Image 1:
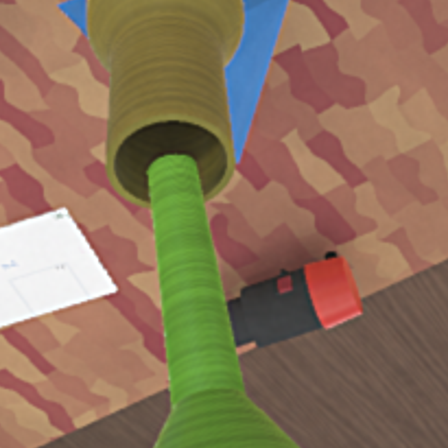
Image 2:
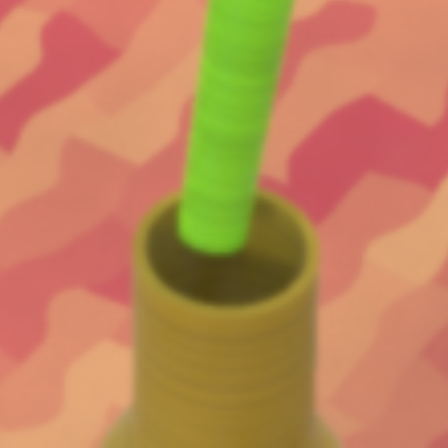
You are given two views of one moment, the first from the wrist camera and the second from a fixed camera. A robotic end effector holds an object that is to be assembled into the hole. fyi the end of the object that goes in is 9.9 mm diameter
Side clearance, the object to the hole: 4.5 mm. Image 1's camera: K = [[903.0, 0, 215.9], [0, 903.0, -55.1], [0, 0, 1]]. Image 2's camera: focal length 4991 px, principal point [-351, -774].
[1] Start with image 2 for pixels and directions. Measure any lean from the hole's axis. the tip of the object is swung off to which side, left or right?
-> left
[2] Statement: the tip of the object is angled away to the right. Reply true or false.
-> false
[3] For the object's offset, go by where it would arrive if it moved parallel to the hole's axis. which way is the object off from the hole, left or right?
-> left
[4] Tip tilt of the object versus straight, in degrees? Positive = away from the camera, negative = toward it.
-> -9°
